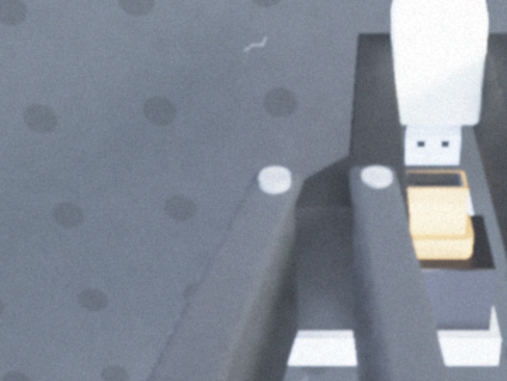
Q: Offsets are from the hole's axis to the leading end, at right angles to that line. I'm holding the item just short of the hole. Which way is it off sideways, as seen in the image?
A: Left.

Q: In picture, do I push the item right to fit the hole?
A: Yes

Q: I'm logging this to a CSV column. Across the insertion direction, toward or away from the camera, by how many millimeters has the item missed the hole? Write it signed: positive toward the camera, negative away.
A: 5
